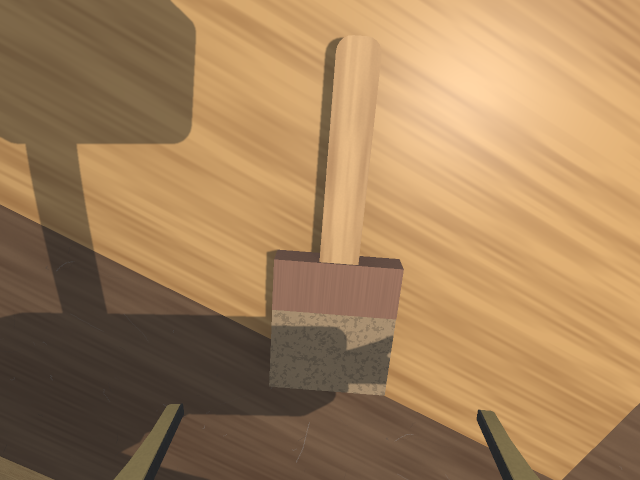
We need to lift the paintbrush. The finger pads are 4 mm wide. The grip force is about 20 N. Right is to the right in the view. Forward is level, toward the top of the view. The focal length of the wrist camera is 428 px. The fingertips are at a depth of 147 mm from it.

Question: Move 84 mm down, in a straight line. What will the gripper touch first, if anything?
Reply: The table

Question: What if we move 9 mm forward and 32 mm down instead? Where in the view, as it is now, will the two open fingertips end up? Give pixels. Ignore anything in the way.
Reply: (206, 336) and (454, 340)

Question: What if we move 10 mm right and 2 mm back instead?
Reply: (213, 414) and (506, 420)

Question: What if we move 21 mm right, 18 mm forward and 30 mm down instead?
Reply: (255, 319) and (510, 323)

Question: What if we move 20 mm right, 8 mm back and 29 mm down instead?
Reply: (255, 376) and (500, 380)
